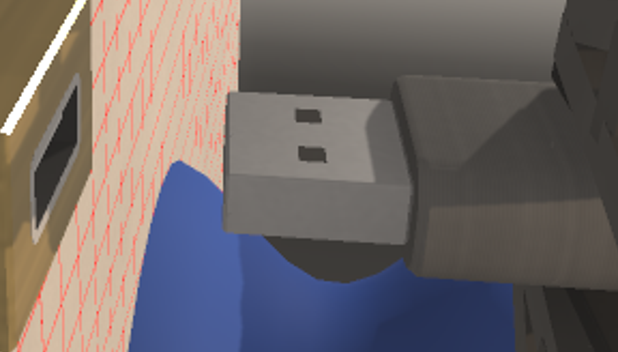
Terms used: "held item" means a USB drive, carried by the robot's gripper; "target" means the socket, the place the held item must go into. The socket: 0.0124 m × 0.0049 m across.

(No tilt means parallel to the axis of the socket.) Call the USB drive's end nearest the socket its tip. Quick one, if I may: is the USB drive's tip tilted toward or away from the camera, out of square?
Toward

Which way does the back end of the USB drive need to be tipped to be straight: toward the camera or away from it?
The back end needs to be tipped toward the camera.

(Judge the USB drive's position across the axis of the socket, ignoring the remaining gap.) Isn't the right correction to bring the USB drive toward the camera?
Yes

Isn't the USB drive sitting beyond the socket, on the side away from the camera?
Yes

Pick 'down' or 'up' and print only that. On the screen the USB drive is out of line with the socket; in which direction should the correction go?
down

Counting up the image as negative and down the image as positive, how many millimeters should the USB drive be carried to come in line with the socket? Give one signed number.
+1 mm

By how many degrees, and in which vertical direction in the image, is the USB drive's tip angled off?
2° down

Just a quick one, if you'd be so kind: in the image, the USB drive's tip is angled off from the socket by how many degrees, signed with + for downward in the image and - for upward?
+2°
